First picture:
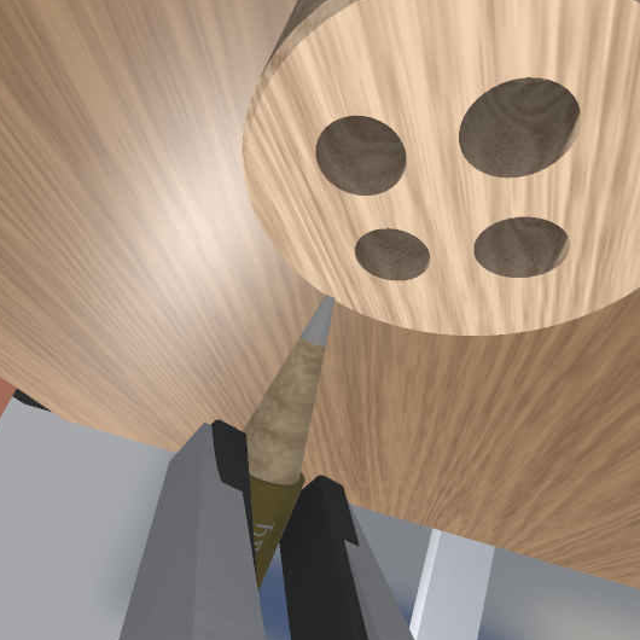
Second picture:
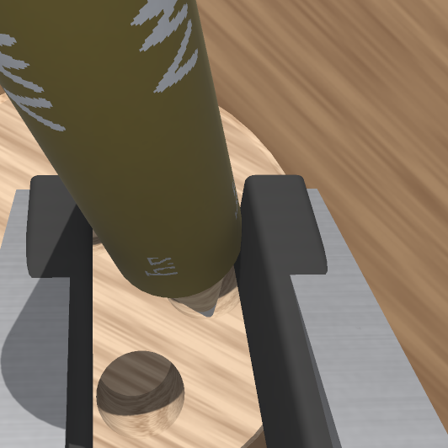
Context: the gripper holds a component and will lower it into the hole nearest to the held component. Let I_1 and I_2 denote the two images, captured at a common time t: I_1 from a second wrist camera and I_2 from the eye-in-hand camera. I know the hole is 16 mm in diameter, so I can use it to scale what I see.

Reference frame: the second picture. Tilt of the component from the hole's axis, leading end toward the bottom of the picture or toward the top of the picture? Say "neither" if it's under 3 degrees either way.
Down

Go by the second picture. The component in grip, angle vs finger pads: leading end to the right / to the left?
Right

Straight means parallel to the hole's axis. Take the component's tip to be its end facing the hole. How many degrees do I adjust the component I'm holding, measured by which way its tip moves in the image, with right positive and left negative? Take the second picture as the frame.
-14°

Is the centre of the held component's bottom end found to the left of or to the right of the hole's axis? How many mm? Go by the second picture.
Left, 4 mm

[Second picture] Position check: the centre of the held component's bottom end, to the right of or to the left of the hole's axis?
Left
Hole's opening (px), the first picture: (359, 158)
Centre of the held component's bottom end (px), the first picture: (330, 296)
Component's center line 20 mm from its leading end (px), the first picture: (286, 409)
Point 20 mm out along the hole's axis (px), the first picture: (326, 249)
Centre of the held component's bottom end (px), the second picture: (208, 312)
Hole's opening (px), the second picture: (205, 275)
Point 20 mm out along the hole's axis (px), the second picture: (224, 301)
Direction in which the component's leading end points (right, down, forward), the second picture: [0.17, 0.49, 0.85]
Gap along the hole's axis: 27 mm
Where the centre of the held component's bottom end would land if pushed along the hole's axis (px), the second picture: (185, 276)
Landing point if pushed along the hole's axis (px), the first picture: (374, 172)
